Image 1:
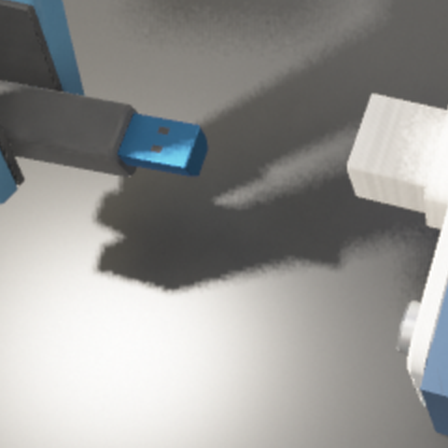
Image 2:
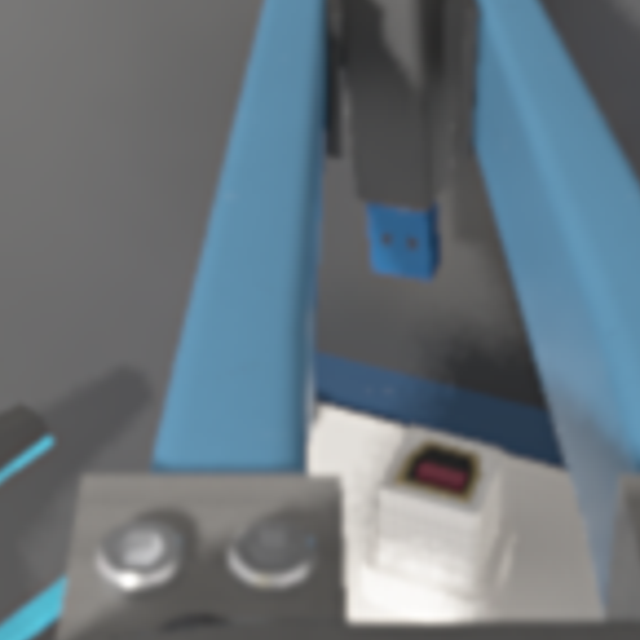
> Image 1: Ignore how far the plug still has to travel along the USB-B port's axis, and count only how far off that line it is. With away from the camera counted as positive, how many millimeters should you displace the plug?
-2.0 mm

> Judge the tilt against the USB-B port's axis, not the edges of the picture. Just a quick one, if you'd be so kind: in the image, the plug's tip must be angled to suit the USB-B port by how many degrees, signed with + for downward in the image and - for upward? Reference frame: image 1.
+3°

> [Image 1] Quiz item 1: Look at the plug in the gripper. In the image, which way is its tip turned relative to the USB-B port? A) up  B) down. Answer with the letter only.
A

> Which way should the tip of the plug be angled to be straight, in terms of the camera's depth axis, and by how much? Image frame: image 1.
Toward the camera, 4°

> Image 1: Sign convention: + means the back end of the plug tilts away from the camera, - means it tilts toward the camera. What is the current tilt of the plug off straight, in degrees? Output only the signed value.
-4

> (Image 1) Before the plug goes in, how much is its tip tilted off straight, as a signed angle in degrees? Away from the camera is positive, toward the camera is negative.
+4°

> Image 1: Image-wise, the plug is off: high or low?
Low

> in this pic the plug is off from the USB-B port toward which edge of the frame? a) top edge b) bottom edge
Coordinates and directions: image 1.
b
